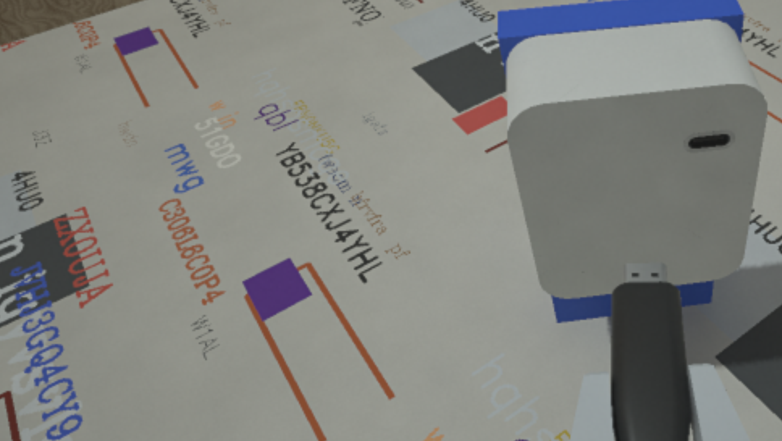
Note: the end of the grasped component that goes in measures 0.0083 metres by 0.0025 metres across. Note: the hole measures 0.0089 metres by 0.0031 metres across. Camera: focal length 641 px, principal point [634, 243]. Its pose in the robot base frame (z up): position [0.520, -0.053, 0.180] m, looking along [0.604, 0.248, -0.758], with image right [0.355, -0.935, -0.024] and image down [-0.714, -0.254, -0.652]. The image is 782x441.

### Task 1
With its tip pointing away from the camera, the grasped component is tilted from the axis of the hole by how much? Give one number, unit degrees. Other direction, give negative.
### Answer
5.8
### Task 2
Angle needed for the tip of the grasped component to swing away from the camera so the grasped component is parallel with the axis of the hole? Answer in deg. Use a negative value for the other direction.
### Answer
-5.8
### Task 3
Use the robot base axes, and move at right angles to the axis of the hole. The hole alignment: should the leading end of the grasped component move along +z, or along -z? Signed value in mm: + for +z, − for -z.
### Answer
7.4
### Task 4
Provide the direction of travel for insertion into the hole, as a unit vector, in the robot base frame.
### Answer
[0.88, 0.48, 0.00]
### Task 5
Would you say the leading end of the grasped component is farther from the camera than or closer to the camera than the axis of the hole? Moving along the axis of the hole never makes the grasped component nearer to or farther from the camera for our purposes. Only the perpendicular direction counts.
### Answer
Farther
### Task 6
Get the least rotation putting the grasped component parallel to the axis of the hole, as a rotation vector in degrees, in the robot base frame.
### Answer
[2, -4, 7]
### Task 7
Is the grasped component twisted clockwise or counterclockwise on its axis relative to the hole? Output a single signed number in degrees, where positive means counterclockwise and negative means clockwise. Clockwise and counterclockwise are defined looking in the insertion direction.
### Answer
-1.8
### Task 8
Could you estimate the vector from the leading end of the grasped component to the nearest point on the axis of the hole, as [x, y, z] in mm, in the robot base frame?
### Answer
[8.4, -15.3, 7.4]
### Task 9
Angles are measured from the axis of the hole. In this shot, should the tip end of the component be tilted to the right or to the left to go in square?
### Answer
It should be tilted to the left.
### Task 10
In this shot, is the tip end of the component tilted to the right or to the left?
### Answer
It's tilted to the right.
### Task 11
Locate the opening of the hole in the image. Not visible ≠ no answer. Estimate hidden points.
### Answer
[709, 141]
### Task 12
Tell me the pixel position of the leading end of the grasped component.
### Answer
[644, 266]
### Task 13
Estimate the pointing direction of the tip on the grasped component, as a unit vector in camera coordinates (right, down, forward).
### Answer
[-0.02, -0.70, 0.71]
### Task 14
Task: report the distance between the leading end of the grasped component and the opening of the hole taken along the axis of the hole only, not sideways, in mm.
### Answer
24.8
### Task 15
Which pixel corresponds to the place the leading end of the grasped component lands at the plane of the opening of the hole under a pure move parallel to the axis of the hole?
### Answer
[627, 177]
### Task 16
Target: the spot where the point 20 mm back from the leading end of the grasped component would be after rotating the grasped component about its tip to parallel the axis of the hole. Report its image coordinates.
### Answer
[662, 357]
